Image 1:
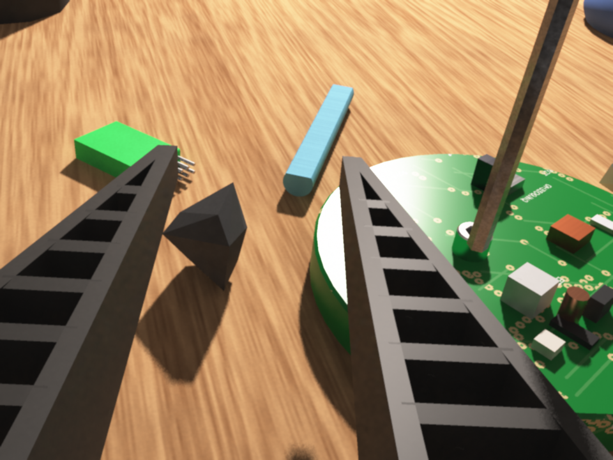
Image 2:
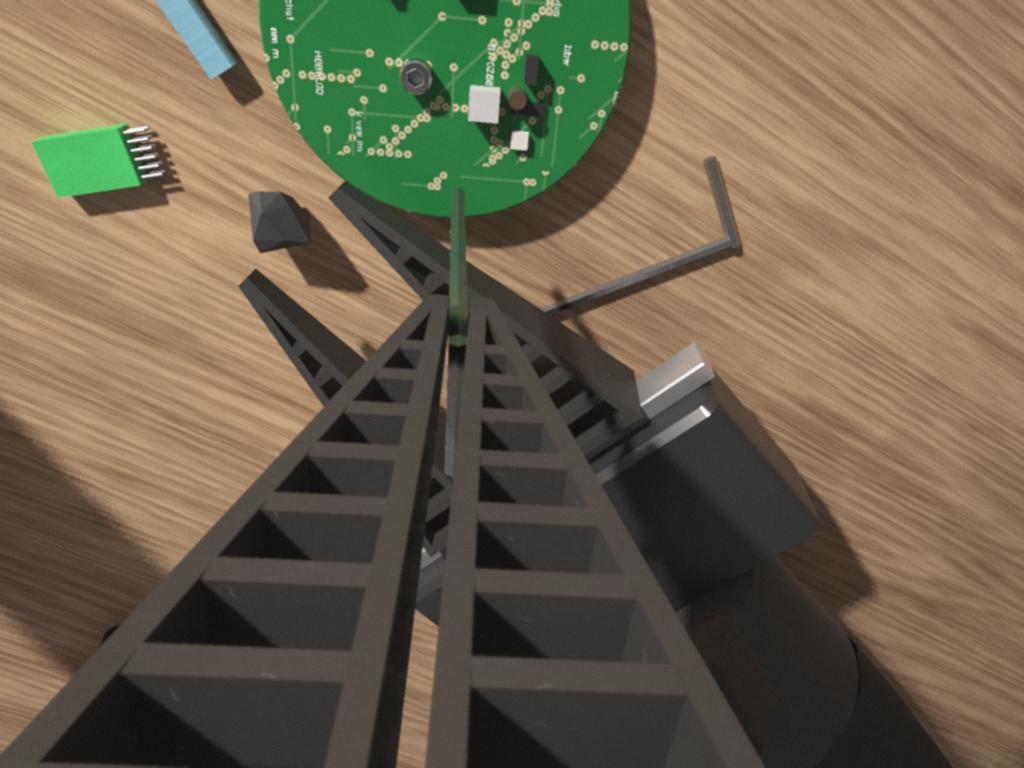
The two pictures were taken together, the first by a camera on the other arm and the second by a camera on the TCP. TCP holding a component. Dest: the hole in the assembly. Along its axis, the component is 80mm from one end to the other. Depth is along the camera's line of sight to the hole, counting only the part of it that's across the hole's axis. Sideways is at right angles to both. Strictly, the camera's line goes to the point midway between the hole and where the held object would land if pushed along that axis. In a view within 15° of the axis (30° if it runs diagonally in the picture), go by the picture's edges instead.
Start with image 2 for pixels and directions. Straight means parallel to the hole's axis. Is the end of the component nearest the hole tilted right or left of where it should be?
left
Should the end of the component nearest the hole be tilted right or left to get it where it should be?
right
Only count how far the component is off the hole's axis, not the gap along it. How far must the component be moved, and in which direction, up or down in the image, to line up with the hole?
25.8 mm up
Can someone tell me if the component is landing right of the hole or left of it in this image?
It's landing right of it.
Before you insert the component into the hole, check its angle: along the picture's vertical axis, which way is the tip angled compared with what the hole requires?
Up
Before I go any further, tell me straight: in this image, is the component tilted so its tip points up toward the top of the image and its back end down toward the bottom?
Yes
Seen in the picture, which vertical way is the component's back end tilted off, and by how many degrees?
Down, 2°
